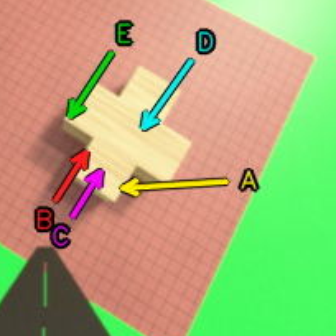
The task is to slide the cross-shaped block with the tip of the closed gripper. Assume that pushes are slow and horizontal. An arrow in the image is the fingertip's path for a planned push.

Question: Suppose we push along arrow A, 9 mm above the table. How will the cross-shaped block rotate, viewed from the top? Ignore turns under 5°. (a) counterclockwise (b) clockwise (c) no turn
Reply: b

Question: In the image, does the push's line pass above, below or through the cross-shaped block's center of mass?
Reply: Below it

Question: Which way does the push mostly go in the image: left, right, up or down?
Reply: left

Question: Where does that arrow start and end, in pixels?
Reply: From [226, 181] to [123, 188]
